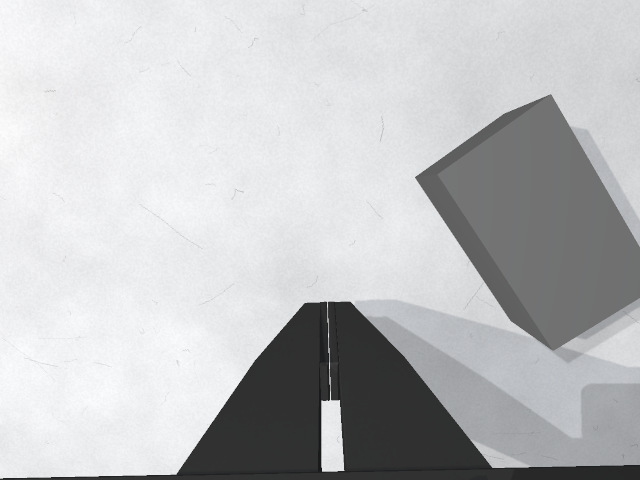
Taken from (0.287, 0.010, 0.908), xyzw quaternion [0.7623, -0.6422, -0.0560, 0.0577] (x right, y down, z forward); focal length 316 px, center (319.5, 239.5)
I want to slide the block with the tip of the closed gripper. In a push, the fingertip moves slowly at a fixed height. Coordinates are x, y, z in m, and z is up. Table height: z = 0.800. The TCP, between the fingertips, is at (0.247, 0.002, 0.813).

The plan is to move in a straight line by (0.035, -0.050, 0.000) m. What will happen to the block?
It slides along with almost no turn.
